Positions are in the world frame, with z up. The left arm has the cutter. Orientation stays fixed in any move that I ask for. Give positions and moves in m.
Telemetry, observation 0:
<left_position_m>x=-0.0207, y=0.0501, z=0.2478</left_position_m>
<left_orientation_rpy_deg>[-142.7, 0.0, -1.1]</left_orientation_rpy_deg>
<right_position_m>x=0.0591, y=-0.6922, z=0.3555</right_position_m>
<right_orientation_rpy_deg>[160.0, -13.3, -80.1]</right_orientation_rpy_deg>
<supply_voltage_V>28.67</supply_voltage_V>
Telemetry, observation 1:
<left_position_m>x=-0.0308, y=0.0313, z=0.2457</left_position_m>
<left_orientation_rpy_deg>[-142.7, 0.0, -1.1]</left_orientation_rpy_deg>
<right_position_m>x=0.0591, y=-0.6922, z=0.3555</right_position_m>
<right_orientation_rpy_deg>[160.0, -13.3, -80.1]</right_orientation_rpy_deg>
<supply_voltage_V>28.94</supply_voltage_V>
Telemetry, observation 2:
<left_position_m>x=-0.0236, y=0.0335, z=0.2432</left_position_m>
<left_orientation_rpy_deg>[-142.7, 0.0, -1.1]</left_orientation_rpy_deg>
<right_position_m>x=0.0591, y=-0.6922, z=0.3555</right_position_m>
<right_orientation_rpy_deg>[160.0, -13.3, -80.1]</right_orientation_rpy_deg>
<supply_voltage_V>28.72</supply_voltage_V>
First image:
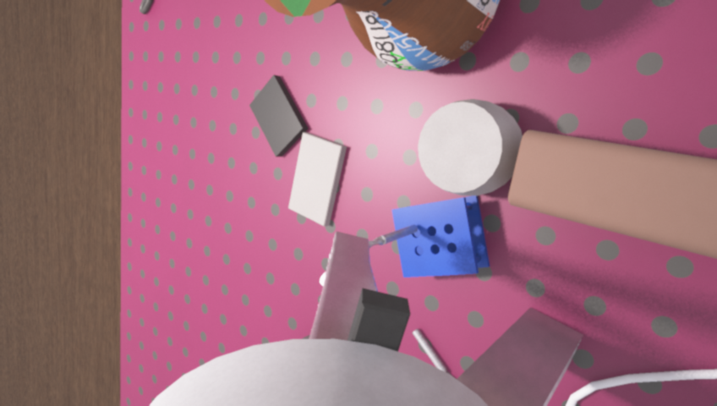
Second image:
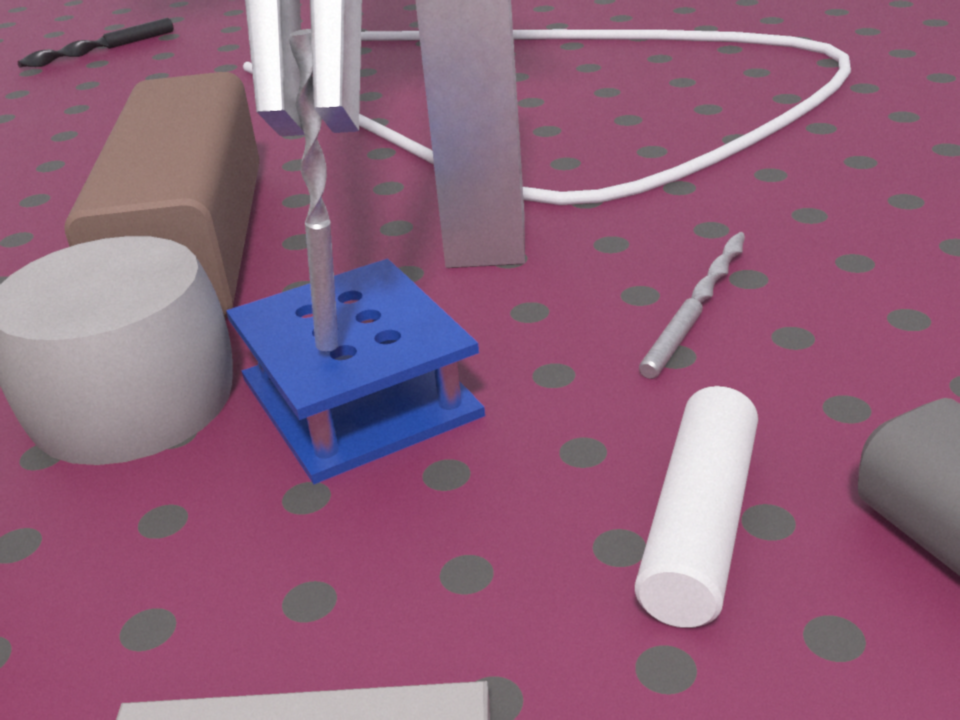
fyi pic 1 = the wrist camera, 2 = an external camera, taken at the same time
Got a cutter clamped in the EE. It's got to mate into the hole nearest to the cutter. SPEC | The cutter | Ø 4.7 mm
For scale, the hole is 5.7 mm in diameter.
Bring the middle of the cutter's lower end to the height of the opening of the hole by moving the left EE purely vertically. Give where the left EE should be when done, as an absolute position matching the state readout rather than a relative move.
x=-0.0236, y=0.0335, z=0.2411
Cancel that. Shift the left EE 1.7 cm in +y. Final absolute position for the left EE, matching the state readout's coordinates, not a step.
x=-0.0236, y=0.0505, z=0.2432
